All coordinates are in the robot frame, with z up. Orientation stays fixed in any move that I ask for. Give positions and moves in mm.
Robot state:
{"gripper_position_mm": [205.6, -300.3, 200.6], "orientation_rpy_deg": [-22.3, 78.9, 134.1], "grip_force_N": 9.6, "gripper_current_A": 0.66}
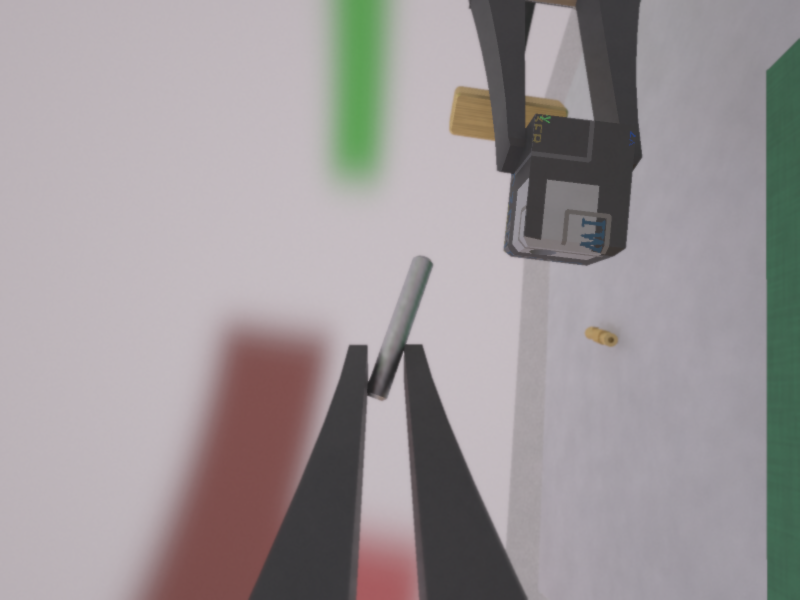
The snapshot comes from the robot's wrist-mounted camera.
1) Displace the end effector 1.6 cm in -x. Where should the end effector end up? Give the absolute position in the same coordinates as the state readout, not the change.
[189.6, -300.3, 200.6]
